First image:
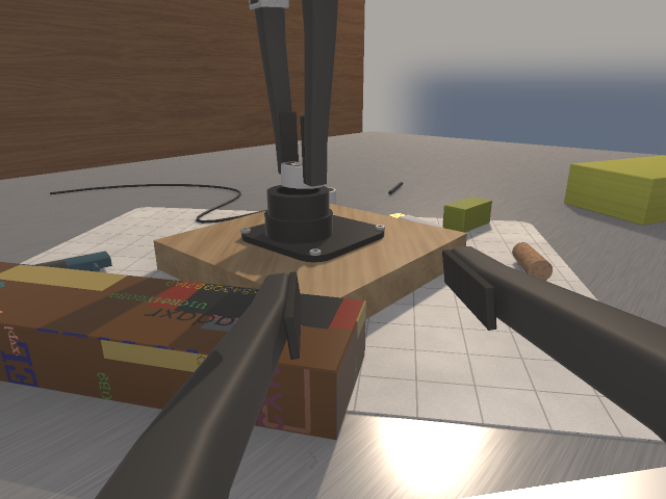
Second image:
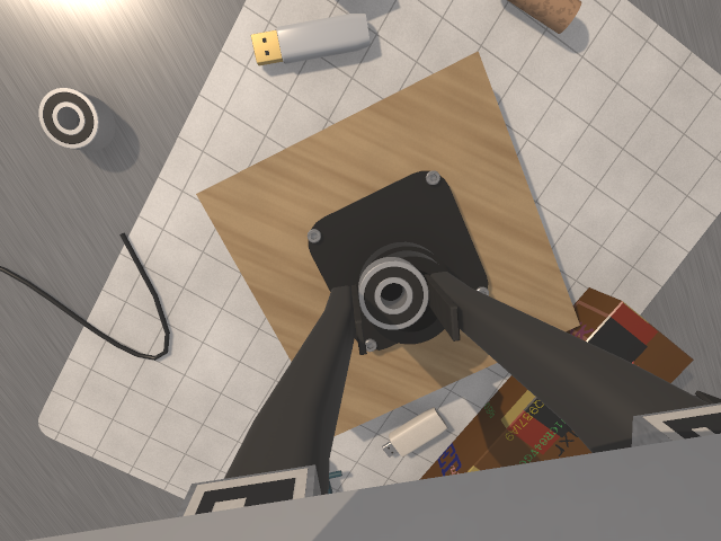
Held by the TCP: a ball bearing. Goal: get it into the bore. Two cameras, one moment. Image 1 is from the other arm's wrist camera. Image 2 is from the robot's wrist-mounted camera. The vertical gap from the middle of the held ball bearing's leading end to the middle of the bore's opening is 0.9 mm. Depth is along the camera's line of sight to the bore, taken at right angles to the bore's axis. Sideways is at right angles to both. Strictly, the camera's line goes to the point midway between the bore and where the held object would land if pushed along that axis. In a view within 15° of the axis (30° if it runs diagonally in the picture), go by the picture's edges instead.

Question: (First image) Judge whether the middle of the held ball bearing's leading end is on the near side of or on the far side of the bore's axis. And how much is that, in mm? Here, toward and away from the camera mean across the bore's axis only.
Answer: 10 mm to the far side
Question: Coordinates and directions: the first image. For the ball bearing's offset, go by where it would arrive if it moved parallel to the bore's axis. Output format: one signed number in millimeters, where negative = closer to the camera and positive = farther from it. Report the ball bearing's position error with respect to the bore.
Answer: 10
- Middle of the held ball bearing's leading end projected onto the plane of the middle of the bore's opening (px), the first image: (302, 186)
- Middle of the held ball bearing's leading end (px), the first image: (302, 184)
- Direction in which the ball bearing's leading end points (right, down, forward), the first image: [-0.04, 0.95, 0.30]
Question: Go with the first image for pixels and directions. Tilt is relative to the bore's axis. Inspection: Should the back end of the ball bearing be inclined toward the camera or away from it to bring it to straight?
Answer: The back end should be inclined 2° toward the camera.
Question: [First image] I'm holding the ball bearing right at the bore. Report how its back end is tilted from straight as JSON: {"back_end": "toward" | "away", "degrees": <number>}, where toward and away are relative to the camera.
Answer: {"back_end": "away", "degrees": 2}
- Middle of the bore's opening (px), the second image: (411, 301)
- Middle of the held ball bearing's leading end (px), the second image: (390, 288)
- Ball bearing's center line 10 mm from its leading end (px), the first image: (302, 168)
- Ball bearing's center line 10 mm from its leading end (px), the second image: (393, 294)
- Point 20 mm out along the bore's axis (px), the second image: (420, 317)
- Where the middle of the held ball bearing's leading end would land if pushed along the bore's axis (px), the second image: (390, 288)
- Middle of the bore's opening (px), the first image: (298, 190)
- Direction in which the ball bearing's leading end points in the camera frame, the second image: [-0.02, -0.16, 0.99]
